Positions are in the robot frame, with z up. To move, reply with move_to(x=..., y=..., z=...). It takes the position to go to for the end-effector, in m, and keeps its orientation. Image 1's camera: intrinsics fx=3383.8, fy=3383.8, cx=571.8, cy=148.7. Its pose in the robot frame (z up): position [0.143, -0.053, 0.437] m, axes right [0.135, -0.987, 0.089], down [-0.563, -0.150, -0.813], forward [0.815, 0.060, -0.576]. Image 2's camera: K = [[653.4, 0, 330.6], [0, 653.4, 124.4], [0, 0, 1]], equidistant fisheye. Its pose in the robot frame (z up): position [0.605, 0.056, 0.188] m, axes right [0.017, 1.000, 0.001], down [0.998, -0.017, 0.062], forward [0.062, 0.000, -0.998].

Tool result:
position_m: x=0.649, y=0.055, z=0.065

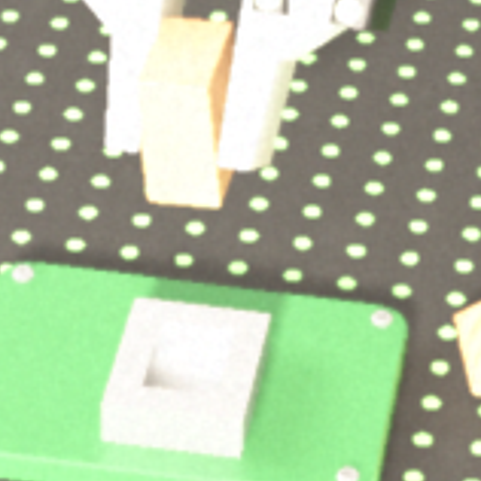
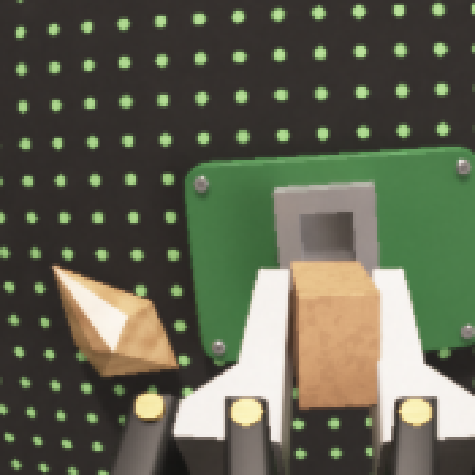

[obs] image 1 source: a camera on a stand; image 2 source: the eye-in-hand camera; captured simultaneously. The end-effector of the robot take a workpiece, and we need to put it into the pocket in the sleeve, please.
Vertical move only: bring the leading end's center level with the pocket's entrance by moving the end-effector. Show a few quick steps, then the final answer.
Now at x=0.649, y=0.055, z=0.065
Move by x=0.000, y=0.000, z=-0.045
x: 0.649 + 0.000 = 0.649
y: 0.055 + 0.000 = 0.055
z: 0.065 - 0.045 = 0.020
Final answer: move_to(x=0.649, y=0.055, z=0.020)
